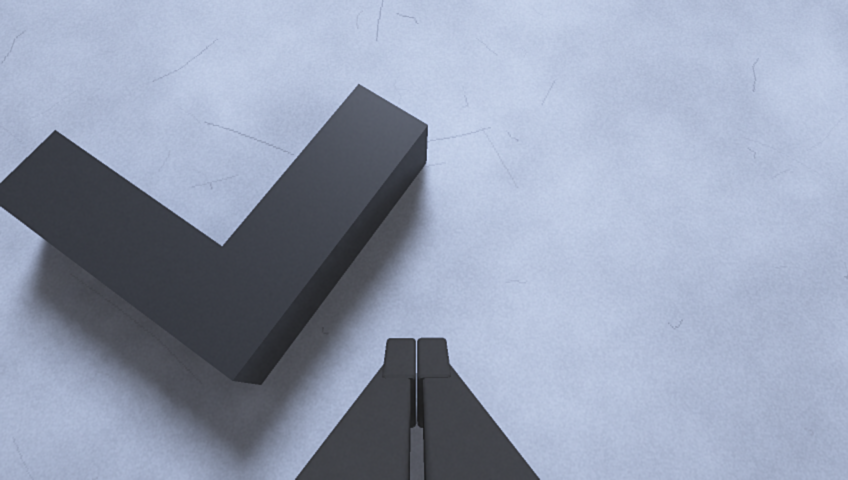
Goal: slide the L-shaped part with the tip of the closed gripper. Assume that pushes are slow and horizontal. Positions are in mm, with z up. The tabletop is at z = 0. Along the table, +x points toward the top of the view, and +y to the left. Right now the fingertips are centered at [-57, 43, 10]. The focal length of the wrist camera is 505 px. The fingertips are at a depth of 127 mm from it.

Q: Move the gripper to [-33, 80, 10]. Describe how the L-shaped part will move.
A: It slides along with almost no turn.
